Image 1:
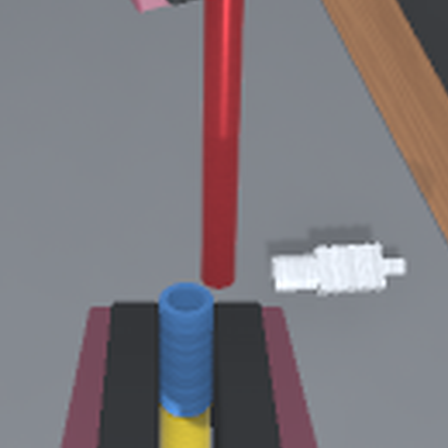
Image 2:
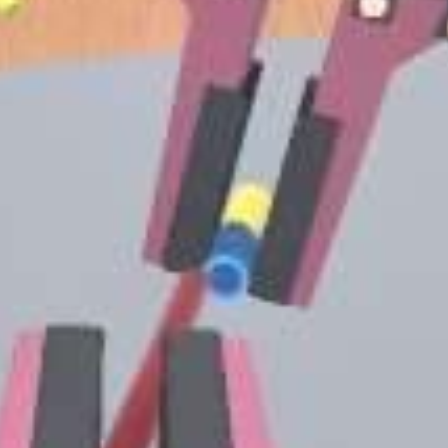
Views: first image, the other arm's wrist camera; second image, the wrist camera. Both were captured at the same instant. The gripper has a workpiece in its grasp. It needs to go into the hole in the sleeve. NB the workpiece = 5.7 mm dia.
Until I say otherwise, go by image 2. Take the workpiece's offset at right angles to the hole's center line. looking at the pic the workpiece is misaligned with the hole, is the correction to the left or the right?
to the right
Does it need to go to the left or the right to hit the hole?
right
